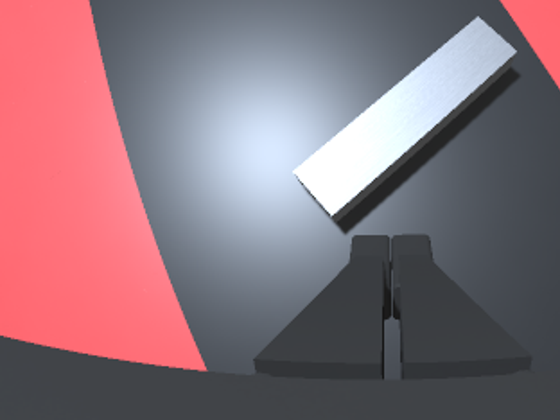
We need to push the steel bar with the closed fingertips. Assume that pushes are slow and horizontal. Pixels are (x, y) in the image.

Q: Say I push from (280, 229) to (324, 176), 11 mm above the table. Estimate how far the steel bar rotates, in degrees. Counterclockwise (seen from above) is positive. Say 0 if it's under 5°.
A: 0
